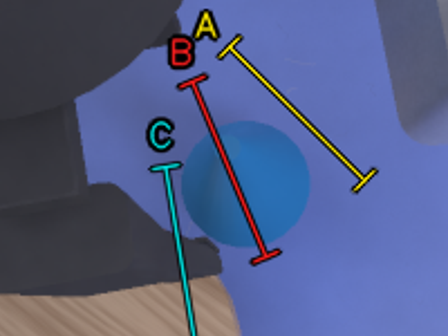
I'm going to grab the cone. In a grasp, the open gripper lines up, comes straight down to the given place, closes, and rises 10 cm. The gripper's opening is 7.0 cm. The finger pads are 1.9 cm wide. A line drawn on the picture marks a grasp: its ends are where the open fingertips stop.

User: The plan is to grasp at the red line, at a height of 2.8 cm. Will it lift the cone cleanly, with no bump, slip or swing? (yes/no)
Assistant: yes
